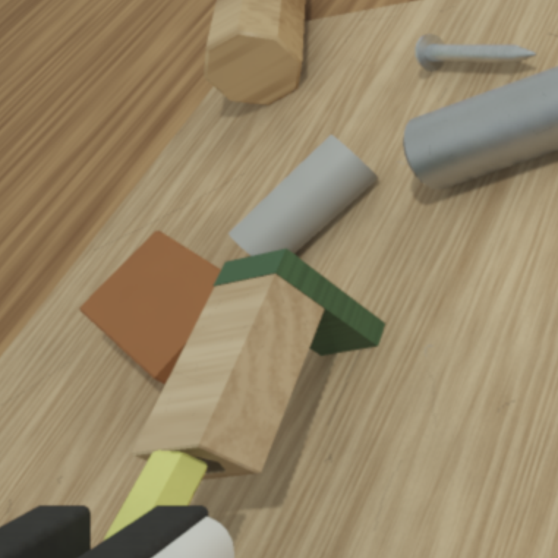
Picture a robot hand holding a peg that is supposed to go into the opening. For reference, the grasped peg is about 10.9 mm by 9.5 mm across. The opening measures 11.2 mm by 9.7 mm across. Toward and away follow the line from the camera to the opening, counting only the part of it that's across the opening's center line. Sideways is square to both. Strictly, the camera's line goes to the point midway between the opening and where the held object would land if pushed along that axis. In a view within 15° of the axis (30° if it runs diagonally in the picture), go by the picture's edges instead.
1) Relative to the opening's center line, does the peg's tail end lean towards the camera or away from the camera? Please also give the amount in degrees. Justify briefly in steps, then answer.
Tip at (181, 460)
10 mm back along its center line: (151, 515)
If it were straight, that would be at (155, 516)
The difference has a component of 0.3 px towards the camera
At about 1.4 px/mm, that's 0.3 / 1.4 = 0.2 mm
Its tail end leans asin(0.2 / 10) = 1° that way, so its tip points away from the camera
Answer: 1 degree towards

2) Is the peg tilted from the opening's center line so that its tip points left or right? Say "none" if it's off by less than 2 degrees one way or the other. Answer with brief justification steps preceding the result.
Tip at (181, 460)
10 mm back along its center line: (151, 515)
If it were straight, that would be at (155, 516)
The difference has a component of 4.0 px left
At about 6.2 px/mm, that's 4.0 / 6.2 = 0.6 mm
Its tail end leans asin(0.6 / 10) = 3° that way, so its tip points right
Answer: right

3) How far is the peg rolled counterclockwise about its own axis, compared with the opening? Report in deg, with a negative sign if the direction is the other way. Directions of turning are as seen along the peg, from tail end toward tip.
-20

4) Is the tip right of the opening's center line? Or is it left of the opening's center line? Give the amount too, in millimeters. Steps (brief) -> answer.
Tip at (181, 460), opening at (196, 464)
Gap along the axis ≈ 0.5 mm
Pushed straight in, it lands at (182, 458)
Its miss has a component of 16.3 px left
Scale that way ≈ 5.78 px/mm
Offset = 16.3 / 5.78 = 2.8 mm
Answer: 2.8 mm left
